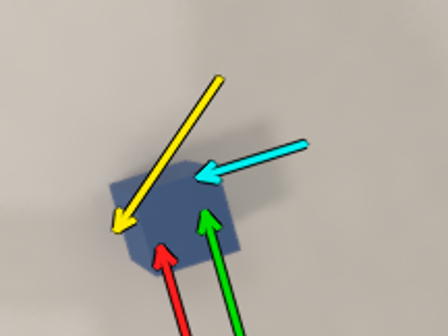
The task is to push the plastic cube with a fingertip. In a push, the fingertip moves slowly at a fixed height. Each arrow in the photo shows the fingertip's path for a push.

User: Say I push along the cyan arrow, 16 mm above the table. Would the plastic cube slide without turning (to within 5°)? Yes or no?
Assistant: No
